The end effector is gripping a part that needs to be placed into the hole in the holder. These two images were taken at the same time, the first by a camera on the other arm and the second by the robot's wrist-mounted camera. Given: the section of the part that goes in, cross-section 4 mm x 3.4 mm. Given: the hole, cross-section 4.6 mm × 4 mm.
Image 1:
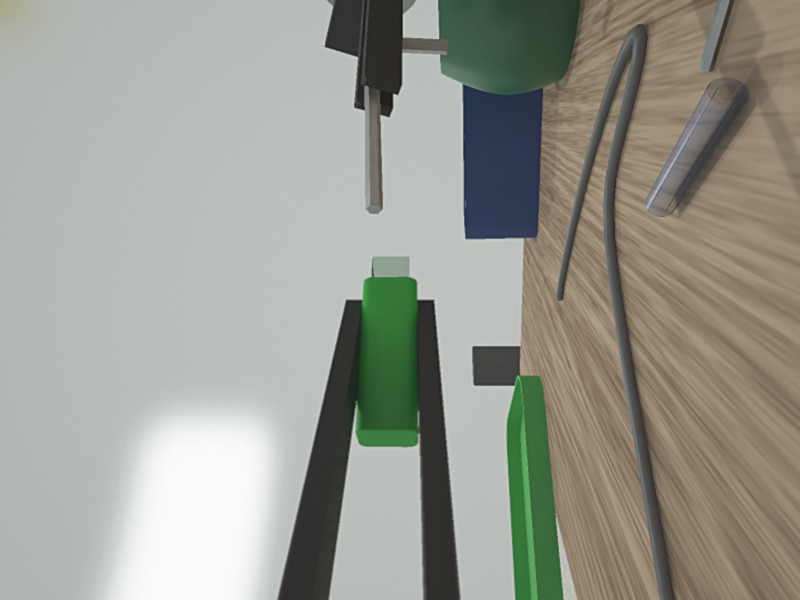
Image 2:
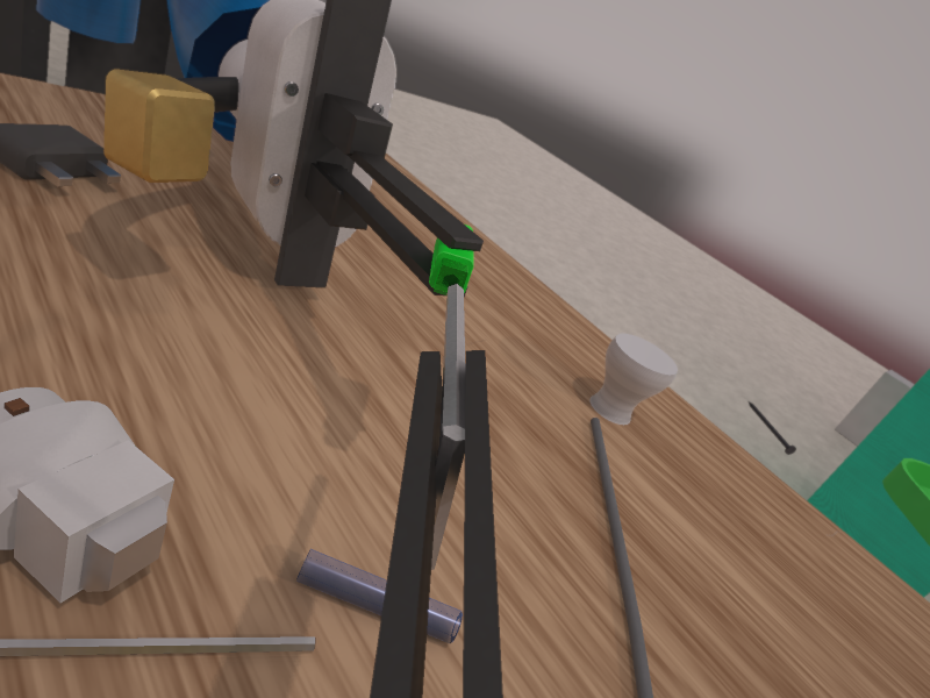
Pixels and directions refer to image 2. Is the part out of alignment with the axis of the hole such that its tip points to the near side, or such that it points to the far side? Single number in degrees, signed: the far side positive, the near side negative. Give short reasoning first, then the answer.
If it were straight, the part would be seen about 22° from end-on
It's seen about 20° from end-on
Its back end leans 22 - 20 = 2° to the near side, so its tip points to the far side
So: 2
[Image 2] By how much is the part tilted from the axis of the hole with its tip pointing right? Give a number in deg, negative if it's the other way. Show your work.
Tip at (455, 291)
50 mm back along its center line: (453, 403)
If it were straight, that would be at (449, 415)
The difference has a component of 3.8 px right
At about 6.55 px/mm, that's 3.8 / 6.55 = 0.6 mm
Its back end leans asin(0.6 / 50) = 1° that way, so its tip points left
So: -1
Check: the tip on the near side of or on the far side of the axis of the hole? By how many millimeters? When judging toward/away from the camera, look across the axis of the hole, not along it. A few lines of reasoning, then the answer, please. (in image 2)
Image 2: tip at (455, 291), hole at (450, 282)
Image 1: tip at (374, 209), hole at (391, 266)
Let g be the gap along the axis, d the offset away from image 2's camera, and s the offset to the right in image 2
s ≈ 1.2 mm
In image 2 it looks 2.1 mm out along the axis: 0.37 g + 0.93 d - 0.01 s = 2.1
In image 1 it looks 12.4 mm out along the axis: 0.82 g - 0.11 d - 0.56 s = 12.4
Solving: g = 15.4 mm, d = -3.9 mm
So: 3.9 mm to the near side
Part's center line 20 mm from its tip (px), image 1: (373, 146)
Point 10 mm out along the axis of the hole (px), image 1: (392, 228)
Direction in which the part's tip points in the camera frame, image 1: [0.04, 0.85, -0.52]
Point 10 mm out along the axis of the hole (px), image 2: (449, 297)
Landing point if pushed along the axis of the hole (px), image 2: (456, 268)
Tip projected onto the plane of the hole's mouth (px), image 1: (371, 267)
